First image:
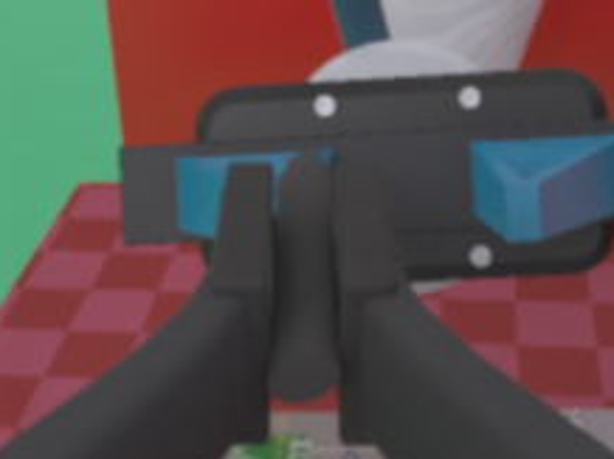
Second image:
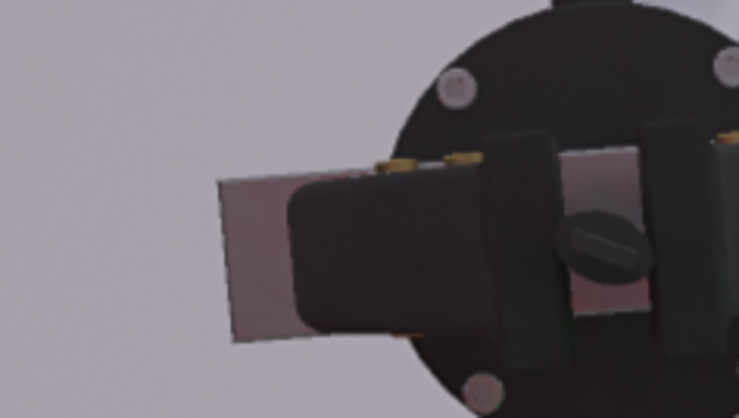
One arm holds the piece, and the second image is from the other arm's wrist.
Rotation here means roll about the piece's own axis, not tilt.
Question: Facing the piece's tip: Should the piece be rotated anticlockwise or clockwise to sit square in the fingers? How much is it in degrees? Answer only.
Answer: anticlockwise, 25 deg
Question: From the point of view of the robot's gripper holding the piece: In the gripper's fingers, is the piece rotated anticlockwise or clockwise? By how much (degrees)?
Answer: anticlockwise, 25 deg
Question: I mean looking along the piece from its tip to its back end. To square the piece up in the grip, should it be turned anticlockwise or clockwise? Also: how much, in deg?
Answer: anticlockwise, 25 deg
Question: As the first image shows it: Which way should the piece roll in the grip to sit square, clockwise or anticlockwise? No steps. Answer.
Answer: clockwise
